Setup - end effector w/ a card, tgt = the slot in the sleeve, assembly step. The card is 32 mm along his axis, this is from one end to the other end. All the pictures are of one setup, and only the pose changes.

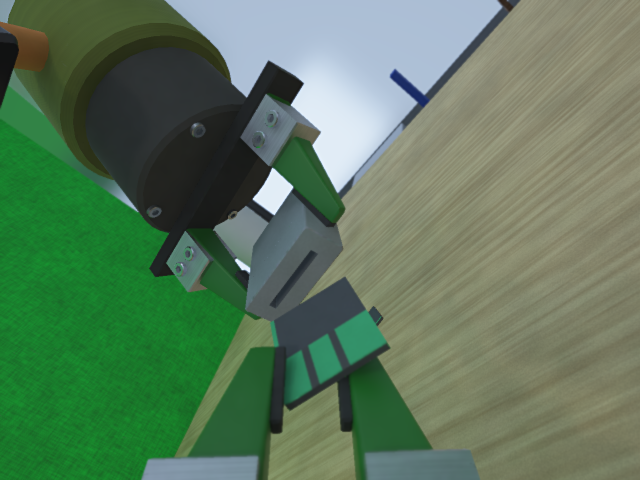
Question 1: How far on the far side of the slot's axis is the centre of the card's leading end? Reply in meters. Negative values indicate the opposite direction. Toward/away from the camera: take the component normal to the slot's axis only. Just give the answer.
-0.0044
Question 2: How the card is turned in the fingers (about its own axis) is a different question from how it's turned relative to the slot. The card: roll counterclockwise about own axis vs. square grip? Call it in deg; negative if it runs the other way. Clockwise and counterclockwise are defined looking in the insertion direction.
+30
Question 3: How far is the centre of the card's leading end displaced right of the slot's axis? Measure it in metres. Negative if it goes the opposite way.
+0.0044
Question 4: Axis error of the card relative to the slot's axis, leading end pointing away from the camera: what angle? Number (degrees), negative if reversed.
+9

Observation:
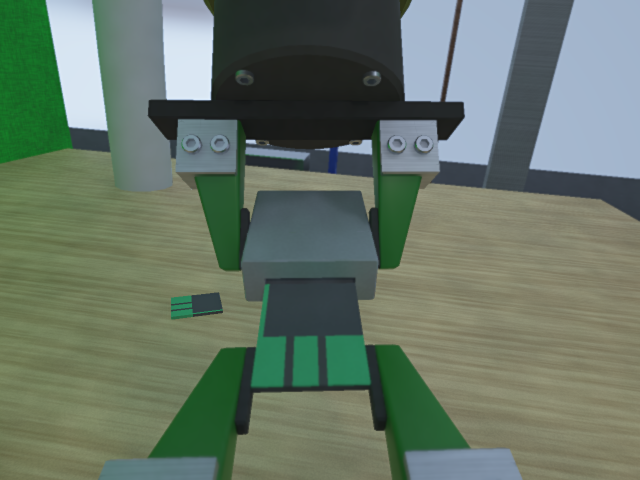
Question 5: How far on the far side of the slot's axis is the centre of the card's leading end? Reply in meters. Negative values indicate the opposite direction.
0.0000
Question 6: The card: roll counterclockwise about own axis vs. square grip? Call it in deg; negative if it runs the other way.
0
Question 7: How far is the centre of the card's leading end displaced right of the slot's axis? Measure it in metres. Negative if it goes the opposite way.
0.0000
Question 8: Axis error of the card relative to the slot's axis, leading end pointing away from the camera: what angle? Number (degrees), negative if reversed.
0
